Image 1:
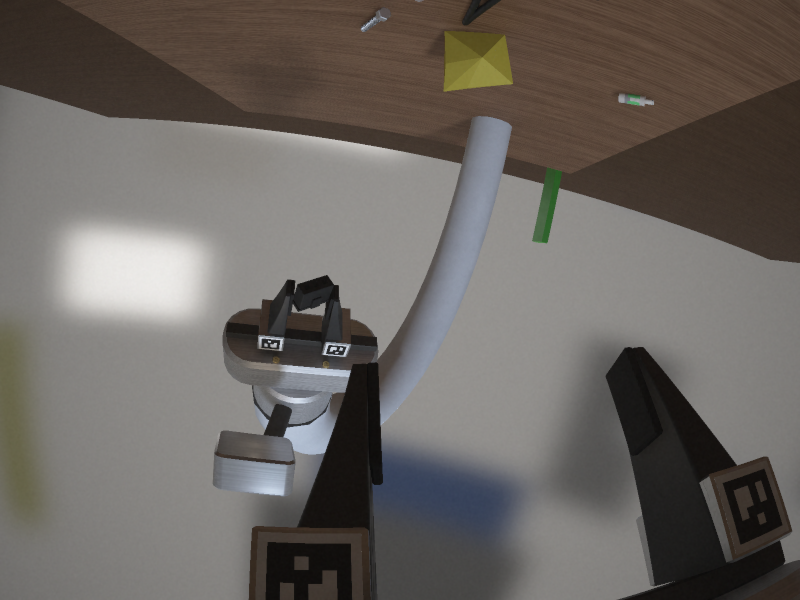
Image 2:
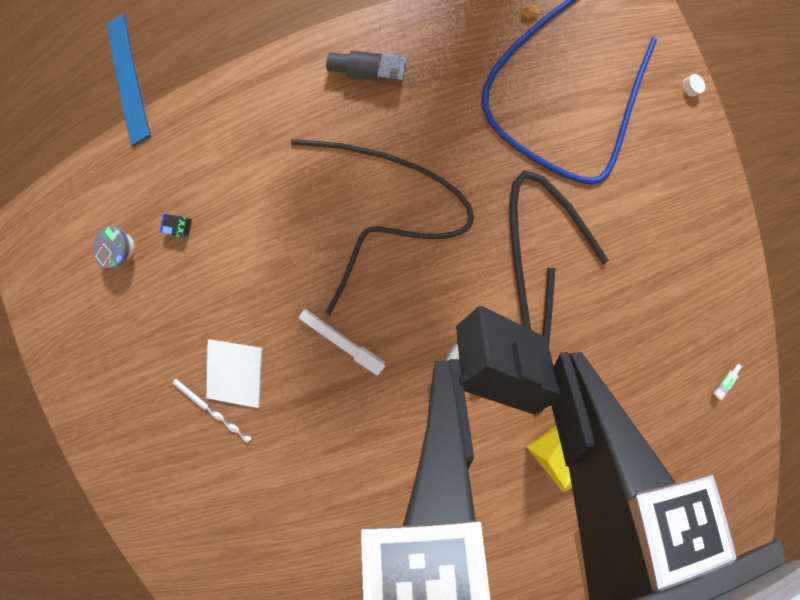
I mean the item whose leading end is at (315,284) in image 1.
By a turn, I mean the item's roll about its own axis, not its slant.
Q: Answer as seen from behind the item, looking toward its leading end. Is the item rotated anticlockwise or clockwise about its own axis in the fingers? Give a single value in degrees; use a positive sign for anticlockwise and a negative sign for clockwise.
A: -32

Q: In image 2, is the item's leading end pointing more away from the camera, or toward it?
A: Away

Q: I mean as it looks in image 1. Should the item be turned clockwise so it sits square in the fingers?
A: Yes

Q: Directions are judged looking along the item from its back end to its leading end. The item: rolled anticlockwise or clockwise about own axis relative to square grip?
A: Clockwise

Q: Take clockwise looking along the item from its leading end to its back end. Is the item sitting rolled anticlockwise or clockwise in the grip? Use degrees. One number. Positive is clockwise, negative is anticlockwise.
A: -32
